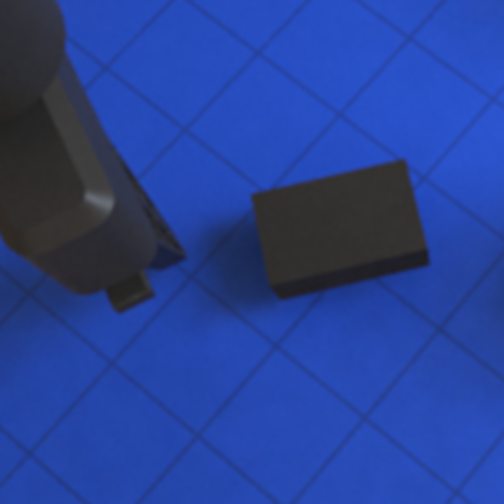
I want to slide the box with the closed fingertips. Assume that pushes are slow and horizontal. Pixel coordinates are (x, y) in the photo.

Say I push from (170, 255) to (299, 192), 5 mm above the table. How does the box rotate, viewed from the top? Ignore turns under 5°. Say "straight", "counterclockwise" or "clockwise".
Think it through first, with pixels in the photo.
In the photo, it goes mostly right.
The center of mass is at (342, 230). Projected to the push's height, it's at (343, 235).
The push's line passes above the center of mass.
Pushing right, above the center of mass, turns it clockwise.
Answer: clockwise
